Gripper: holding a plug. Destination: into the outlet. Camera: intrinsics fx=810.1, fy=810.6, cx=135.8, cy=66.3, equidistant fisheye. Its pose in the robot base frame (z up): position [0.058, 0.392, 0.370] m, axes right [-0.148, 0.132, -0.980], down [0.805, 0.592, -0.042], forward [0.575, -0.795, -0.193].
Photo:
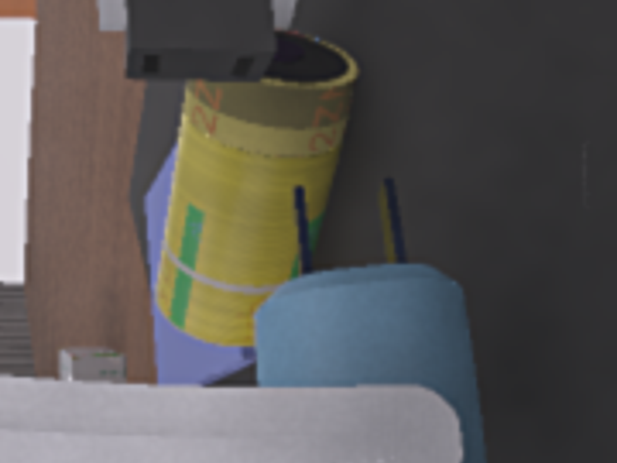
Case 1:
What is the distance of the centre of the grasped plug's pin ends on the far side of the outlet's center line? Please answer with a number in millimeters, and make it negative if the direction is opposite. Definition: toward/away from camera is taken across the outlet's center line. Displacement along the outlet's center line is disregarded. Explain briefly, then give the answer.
Tip at (341, 189), outlet at (197, 65)
Gap along the axis ≈ 16.6 mm
Pushed straight in, it lands at (333, 80)
Its miss has a component of 22.6 px to the far side
Scale that way ≈ 2.52 px/mm
Offset = 22.6 / 2.52 = 9.0 mm
Final answer: 9.0
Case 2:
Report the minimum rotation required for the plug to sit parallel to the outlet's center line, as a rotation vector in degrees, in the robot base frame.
[-1, 1, -11]
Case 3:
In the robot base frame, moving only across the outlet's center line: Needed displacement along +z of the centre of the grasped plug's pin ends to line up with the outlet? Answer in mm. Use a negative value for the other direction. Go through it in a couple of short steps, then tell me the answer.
Move right ≈ -19.4 mm, along [-0.29, 0.22, -0.93]
Move to the far side ≈ -9.0 mm, along [0.80, -0.49, -0.36]
z: -19.4 × -0.93 + -9.0 × -0.36 = 21.3 mm
Final answer: 21.3
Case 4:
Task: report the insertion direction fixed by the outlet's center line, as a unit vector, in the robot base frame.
[-0.53, -0.84, -0.04]
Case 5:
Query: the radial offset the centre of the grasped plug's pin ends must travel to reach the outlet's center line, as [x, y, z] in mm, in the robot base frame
[-1.6, 0.0, 21.3]
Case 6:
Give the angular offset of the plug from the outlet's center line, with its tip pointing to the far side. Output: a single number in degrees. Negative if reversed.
11
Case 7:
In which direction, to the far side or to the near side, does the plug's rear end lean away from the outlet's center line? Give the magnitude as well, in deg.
Near side, 11°
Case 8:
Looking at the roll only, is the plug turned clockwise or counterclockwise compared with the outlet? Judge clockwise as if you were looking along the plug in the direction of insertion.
Counterclockwise
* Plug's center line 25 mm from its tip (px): (362, 362)
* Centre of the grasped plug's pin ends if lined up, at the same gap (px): (200, 182)
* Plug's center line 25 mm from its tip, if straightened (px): (350, 367)
